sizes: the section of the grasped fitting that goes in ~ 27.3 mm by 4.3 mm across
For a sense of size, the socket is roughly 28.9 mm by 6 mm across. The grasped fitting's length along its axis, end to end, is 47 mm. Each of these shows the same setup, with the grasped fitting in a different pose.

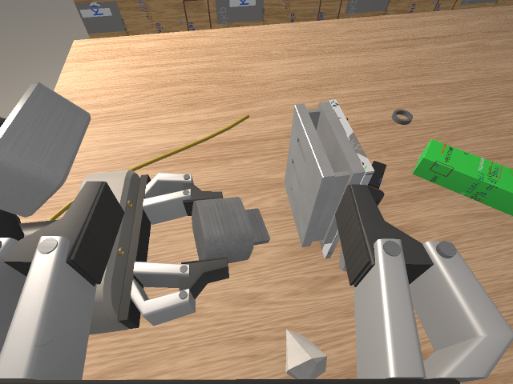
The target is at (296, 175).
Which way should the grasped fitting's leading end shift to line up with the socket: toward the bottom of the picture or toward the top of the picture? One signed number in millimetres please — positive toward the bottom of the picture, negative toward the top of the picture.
-32
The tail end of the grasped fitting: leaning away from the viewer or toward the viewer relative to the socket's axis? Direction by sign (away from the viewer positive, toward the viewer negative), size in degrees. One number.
-16.5
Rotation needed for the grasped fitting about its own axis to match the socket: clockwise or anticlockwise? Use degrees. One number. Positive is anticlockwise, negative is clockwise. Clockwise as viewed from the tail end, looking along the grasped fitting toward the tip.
-1.2
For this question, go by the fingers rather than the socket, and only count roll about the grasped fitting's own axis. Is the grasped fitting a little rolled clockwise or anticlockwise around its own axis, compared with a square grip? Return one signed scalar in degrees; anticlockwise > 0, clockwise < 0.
1.6
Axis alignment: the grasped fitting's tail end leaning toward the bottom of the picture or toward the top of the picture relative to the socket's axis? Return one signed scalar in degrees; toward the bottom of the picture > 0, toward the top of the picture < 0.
-1.2
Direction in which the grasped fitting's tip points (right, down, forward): [0.92, -0.08, 0.38]

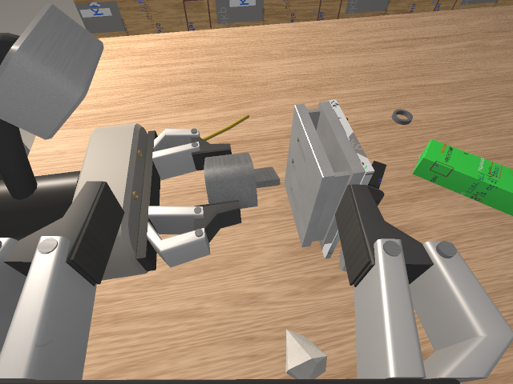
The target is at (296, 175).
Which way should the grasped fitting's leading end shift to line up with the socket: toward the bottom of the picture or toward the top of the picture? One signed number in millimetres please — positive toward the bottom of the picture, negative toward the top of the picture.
2
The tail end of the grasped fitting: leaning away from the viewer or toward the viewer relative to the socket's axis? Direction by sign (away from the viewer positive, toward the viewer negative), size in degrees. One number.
0.7
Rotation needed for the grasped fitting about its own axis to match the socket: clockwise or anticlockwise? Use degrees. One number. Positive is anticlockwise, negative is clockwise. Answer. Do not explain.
-30.7
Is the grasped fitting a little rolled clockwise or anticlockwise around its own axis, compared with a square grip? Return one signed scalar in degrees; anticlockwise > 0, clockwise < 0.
30.7
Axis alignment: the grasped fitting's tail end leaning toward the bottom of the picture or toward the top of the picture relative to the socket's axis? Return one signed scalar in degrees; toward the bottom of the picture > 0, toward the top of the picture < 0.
0.6
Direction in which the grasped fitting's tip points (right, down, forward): [0.99, -0.13, 0.09]

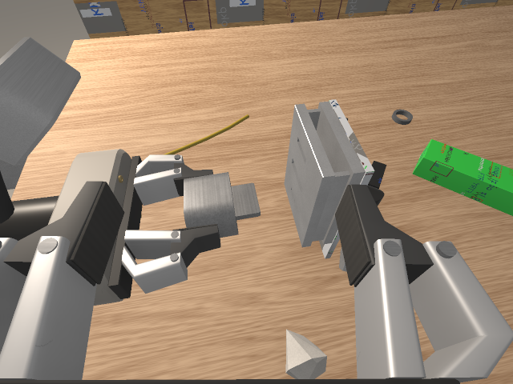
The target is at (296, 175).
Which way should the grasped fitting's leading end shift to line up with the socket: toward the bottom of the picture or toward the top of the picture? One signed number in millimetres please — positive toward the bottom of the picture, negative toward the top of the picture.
-13
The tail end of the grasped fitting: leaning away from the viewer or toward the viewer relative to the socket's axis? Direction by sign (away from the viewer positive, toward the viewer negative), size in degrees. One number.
1.8
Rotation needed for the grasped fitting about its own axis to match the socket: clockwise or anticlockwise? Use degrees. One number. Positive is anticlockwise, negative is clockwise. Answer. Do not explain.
-4.5
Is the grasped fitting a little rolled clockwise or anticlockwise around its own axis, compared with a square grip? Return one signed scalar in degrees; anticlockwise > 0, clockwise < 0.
-0.2
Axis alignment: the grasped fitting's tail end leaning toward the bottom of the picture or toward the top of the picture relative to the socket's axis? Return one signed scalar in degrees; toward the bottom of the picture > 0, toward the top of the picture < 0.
2.2
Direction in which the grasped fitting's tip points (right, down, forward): [0.98, -0.16, 0.07]

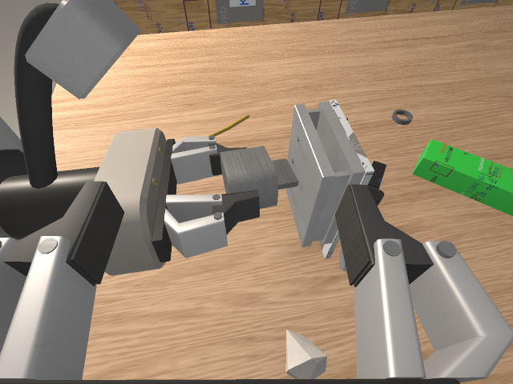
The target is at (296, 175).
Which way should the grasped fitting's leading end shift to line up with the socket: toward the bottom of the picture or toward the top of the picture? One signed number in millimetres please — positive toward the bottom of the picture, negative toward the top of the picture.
3
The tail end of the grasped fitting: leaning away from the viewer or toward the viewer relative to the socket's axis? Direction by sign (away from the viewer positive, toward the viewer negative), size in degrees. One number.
-3.7
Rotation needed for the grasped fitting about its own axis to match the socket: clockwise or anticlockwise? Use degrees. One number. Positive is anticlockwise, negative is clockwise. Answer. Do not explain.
-10.9
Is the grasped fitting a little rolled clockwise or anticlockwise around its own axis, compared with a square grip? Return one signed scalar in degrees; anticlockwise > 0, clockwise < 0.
-1.7
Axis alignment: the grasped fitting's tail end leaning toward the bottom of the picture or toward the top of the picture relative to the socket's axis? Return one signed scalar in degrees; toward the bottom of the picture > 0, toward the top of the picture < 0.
2.5
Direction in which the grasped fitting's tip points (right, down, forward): [0.97, -0.17, 0.16]

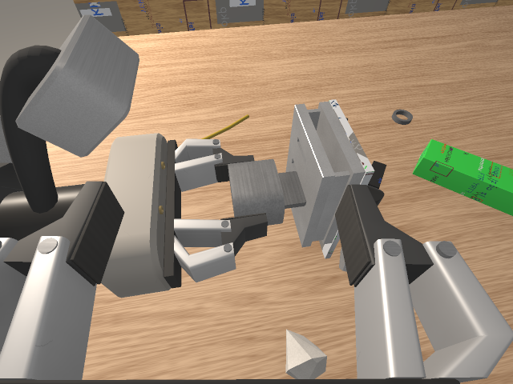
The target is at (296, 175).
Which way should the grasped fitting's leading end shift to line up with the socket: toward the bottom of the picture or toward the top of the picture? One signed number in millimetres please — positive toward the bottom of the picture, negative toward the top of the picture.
-9
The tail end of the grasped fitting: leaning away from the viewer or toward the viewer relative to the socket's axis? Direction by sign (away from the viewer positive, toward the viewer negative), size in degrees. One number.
0.0
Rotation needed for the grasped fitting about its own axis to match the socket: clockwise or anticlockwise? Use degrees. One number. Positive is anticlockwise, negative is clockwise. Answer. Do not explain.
0.0
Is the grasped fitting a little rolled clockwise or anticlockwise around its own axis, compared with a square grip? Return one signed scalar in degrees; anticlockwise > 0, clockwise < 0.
0.0
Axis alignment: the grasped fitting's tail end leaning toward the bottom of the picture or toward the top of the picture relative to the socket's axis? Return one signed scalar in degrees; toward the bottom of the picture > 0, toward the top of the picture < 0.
0.0
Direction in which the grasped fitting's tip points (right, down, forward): [0.99, -0.12, 0.10]

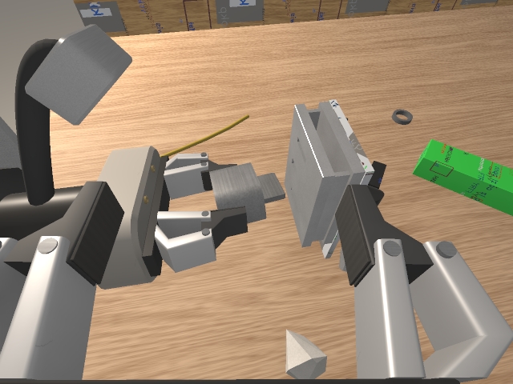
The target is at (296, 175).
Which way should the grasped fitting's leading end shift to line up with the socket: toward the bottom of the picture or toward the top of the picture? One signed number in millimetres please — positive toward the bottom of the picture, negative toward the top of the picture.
-5
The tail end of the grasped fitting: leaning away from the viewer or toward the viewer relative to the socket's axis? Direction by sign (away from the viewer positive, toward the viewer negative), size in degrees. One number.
-1.4
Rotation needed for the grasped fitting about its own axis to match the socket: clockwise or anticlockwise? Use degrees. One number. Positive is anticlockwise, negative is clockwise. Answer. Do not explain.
-14.4
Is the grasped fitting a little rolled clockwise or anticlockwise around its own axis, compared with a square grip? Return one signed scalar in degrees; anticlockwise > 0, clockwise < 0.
-0.2
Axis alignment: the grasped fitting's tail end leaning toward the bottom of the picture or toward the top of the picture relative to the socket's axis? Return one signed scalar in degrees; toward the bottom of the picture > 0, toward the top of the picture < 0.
6.5
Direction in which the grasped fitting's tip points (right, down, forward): [0.96, -0.24, 0.12]
